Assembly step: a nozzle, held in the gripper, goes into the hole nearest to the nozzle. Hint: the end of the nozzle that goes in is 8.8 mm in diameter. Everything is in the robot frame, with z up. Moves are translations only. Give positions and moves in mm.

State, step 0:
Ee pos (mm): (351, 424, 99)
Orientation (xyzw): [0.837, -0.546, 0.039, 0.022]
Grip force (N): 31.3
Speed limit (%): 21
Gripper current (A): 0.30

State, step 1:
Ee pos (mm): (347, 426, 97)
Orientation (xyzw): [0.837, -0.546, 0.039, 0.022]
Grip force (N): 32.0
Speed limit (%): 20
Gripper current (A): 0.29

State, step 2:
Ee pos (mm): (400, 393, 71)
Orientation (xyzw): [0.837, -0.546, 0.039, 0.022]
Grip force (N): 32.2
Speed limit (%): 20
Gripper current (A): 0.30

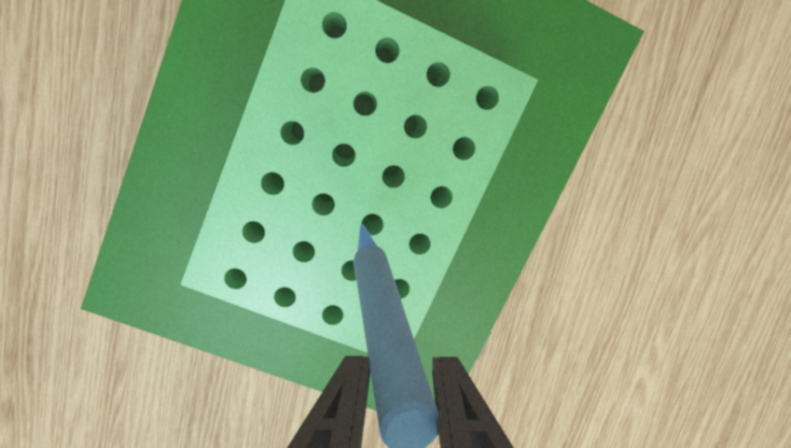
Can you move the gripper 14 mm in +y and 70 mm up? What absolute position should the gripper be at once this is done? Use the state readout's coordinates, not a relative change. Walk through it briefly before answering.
Now at (400, 393, 71)
Move by (0, 14, 70)
x: 400 + 0 = 400
y: 393 + 14 = 407
z: 71 + 70 = 141
Final answer: (400, 407, 141)
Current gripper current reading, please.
0.30 A
